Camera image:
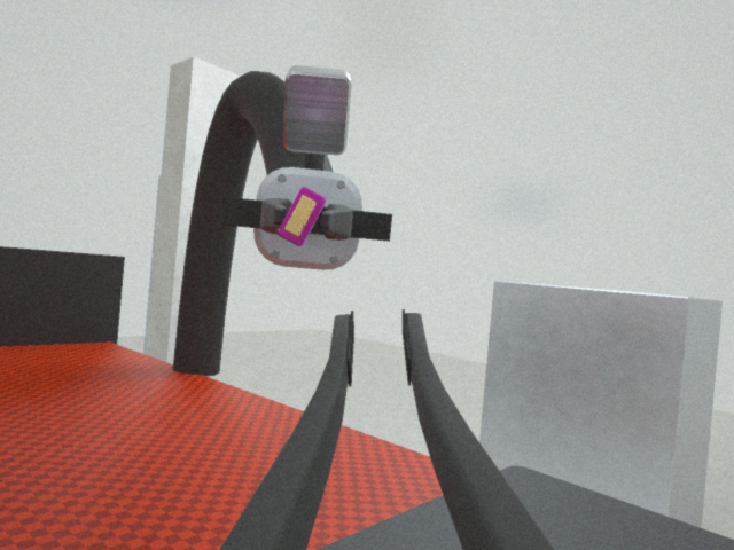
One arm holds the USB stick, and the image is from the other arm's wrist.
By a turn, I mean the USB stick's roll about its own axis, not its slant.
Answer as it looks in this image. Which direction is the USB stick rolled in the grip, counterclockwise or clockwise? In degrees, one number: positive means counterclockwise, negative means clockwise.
-23

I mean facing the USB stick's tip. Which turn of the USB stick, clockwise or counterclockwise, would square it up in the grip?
Counterclockwise

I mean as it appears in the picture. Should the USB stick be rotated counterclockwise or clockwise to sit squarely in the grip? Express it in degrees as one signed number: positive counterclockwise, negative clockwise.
23
